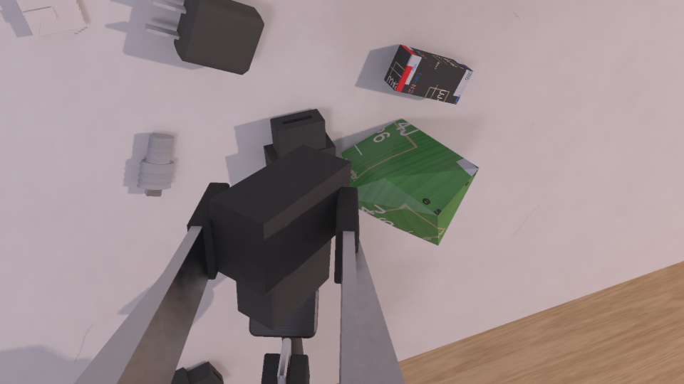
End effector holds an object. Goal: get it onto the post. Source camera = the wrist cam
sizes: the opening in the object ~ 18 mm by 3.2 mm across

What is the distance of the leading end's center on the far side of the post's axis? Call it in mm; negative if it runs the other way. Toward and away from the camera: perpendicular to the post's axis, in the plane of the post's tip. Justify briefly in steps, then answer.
Leading end at [285, 293], post at [284, 356]
Gap along the axis ≈ 20.8 mm
Pushed straight on, it lands at [286, 341]
Its miss has a component of 14.7 px further from the camera
Scale that way ≈ 2.24 px/mm
Offset = 14.7 / 2.24 = 6.6 mm
Answer: 6.6
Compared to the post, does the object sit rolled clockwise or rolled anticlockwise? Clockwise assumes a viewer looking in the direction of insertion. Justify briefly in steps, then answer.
Across its leading end, its midline runs from [267, 284] to [304, 303]
Matched to the post, that would run from [262, 292] to [308, 294]
So it's rolled about 32° clockwise
Answer: Clockwise
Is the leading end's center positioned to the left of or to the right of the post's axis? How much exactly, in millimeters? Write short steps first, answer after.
Leading end at [285, 293], post at [284, 356]
Gap along the axis ≈ 20.8 mm
Pushed straight on, it lands at [286, 341]
Its miss has a component of 2.4 px to the right
Scale that way ≈ 3.02 px/mm
Offset = 2.4 / 3.02 = 0.8 mm
Answer: Right, 0.8 mm
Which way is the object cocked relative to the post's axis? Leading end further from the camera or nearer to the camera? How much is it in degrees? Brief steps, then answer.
Leading end at [285, 293]
30 mm back along its center line: [285, 216]
If it were straight, that would be at [283, 213]
The difference has a component of 3.3 px nearer to the camera
At about 1.78 px/mm, that's 3.3 / 1.78 = 1.9 mm
Its rear end leans asin(1.9 / 30) = 4° that way, so its leading end points further from the camera
Answer: Further, 4 deg
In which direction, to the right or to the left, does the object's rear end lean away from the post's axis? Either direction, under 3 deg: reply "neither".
neither
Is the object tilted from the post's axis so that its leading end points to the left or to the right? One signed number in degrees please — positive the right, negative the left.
-1
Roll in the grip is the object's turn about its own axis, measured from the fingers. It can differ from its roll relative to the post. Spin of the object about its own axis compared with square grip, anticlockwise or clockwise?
Clockwise
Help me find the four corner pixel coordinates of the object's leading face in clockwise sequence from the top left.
[236, 310], [294, 260], [330, 277], [274, 332]
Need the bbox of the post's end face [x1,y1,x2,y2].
[279, 338, 288, 375]
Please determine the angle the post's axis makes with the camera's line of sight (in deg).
44 deg
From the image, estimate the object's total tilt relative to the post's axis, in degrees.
4 deg
